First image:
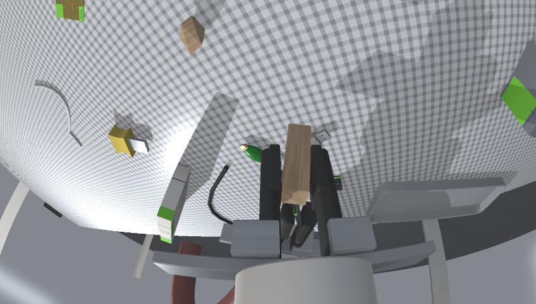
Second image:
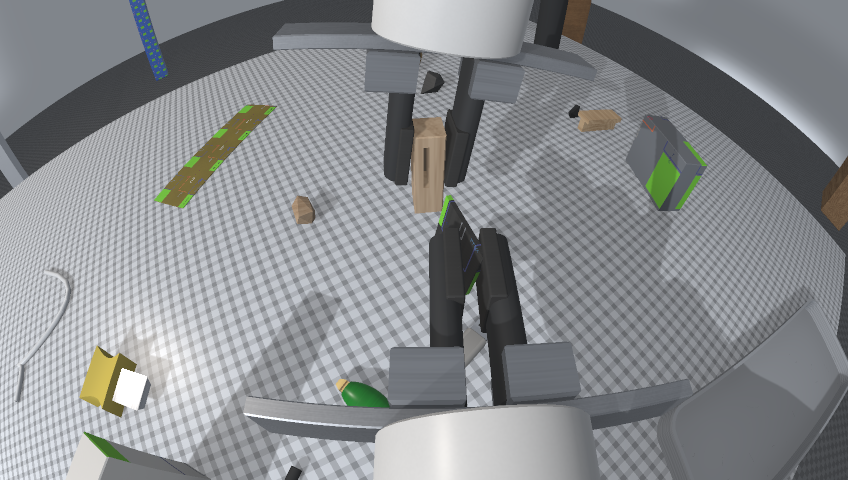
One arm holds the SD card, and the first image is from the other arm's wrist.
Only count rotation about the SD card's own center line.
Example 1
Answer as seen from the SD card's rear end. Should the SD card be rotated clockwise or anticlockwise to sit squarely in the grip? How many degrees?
Anticlockwise, 11°

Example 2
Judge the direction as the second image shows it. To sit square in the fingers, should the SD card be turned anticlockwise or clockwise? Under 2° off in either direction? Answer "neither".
Anticlockwise

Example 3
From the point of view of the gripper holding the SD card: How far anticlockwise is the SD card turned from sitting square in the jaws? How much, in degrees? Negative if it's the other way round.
-11

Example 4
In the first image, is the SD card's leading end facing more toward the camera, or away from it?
Toward

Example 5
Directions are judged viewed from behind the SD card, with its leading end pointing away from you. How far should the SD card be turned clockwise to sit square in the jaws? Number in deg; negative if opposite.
-11
